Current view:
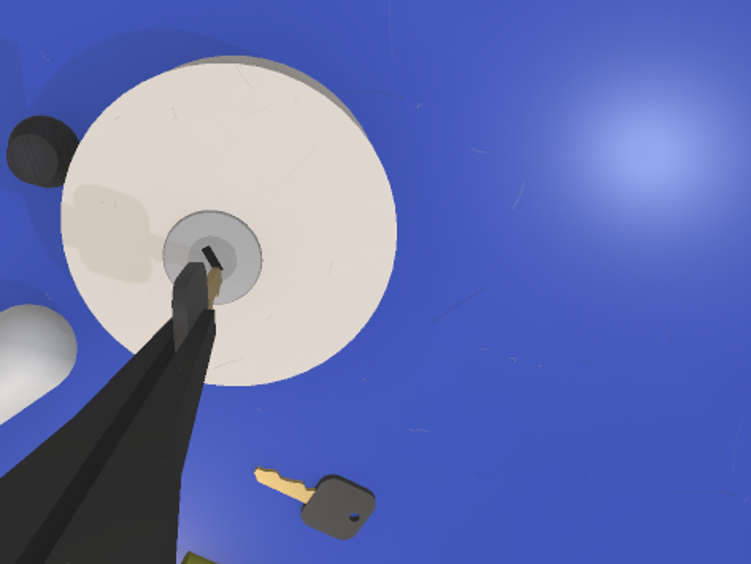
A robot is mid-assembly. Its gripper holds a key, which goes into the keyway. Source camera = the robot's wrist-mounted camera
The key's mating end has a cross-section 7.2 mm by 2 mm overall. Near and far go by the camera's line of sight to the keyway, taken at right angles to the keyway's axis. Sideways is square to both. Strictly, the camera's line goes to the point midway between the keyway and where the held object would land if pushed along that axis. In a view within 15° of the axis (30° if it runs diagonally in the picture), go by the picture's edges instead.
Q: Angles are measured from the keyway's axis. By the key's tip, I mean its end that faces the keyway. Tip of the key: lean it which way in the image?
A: Left
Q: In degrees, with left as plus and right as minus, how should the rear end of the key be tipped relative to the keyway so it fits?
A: -4°
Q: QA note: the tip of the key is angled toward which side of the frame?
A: Right
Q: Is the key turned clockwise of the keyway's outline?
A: Yes.
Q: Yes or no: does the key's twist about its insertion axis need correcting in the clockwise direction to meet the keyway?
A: No
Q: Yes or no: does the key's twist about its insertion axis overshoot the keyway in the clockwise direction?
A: Yes
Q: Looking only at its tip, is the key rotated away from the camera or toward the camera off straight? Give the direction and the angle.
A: Away from the camera, 3°
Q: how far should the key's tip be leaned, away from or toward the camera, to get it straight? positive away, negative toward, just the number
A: -3°
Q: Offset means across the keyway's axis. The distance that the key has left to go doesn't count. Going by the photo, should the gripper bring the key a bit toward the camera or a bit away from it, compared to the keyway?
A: A bit toward the camera, 2.1 mm.
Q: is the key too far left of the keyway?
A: no
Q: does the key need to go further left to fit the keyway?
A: yes
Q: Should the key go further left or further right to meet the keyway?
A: left
